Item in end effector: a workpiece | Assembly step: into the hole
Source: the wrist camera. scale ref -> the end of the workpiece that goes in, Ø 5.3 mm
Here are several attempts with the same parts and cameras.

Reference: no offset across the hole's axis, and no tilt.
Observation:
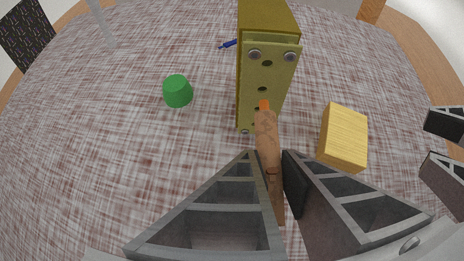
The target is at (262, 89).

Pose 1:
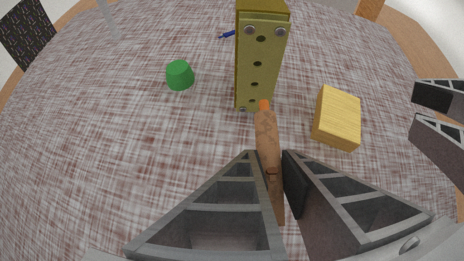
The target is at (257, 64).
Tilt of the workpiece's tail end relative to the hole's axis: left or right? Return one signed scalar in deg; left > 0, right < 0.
0
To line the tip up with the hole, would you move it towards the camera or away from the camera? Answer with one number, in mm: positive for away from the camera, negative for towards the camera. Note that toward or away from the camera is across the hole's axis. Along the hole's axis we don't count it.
-0.9
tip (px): (263, 101)
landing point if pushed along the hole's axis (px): (259, 65)
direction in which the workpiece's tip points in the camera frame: [0.01, -0.88, 0.47]
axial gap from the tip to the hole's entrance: 29.2 mm

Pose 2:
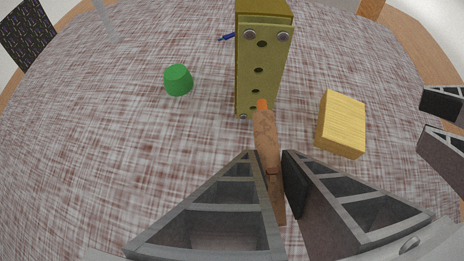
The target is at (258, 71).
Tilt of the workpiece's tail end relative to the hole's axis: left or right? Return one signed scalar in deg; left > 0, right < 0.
-2
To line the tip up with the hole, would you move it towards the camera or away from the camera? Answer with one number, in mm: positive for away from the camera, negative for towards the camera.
-2.5
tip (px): (261, 101)
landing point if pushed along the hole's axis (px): (258, 74)
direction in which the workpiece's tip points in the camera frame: [-0.02, -0.89, 0.46]
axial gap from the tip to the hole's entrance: 20.8 mm

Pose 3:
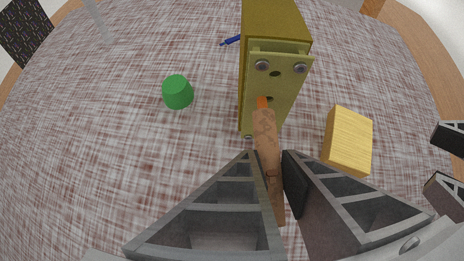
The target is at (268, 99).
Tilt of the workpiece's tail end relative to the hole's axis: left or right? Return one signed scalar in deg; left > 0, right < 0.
-2
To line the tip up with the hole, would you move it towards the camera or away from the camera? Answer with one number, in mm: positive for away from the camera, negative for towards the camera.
1.8
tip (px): (261, 98)
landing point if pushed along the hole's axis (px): (261, 98)
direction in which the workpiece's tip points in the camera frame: [-0.03, -0.92, 0.39]
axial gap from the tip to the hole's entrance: 0.3 mm

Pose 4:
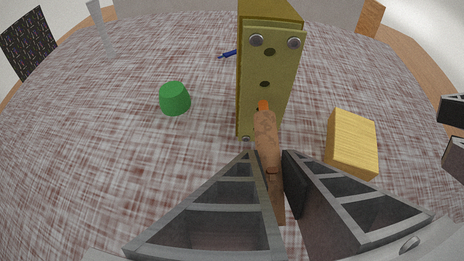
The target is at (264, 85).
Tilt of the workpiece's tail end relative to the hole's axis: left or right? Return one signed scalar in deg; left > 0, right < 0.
1
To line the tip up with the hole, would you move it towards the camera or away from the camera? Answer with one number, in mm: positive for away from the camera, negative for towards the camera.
-9.2
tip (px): (262, 102)
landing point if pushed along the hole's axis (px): (262, 98)
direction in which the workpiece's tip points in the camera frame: [0.00, -0.87, 0.49]
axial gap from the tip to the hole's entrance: 3.5 mm
